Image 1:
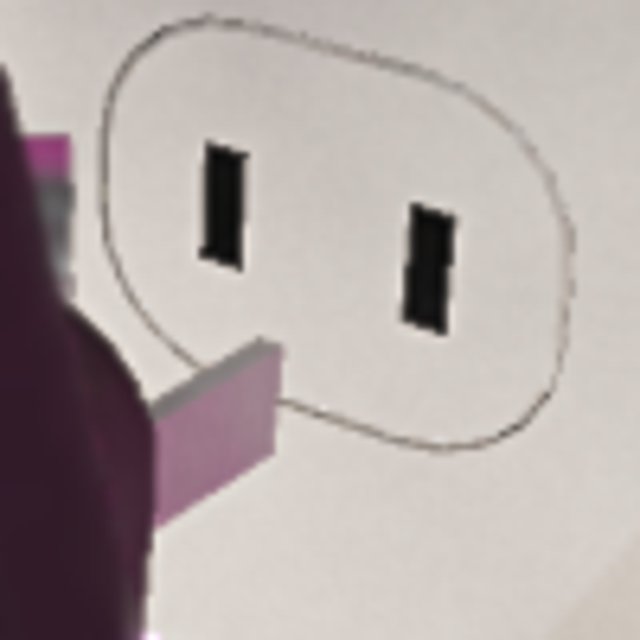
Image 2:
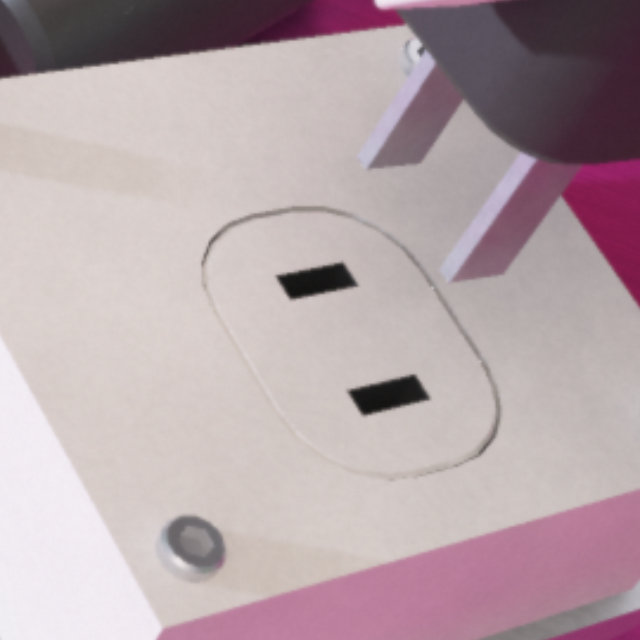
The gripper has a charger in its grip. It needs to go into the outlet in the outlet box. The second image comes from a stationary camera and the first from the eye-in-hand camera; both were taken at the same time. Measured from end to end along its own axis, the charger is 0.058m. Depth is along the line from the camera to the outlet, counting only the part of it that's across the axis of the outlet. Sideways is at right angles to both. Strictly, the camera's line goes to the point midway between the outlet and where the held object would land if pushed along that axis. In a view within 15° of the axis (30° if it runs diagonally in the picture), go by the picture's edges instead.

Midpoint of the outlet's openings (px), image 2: (352,337)
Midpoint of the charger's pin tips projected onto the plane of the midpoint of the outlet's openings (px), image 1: (319,232)
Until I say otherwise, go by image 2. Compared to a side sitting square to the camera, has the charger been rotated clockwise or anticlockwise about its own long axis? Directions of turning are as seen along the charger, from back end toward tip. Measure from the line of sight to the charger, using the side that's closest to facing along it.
Clockwise
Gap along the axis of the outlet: 16 mm
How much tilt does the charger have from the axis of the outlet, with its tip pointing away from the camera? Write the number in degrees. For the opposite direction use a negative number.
-6
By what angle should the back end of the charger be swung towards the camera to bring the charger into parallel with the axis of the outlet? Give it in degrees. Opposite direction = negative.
6
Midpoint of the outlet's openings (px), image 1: (323,237)
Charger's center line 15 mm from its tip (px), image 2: (517,87)
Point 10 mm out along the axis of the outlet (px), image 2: (399,263)
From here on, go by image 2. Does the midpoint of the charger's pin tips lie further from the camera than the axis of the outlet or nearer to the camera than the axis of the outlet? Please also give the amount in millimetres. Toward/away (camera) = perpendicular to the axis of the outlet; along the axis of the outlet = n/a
0 mm
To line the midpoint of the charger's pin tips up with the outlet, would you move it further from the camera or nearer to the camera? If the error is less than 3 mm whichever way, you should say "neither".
neither
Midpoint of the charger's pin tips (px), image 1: (166,356)
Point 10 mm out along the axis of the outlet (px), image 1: (226,316)
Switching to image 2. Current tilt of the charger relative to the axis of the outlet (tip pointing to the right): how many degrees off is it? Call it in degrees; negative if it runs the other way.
-1
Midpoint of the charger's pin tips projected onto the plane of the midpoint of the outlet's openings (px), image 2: (353,334)
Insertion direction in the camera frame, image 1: [0.62, -0.48, 0.61]
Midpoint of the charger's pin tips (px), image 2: (427,218)
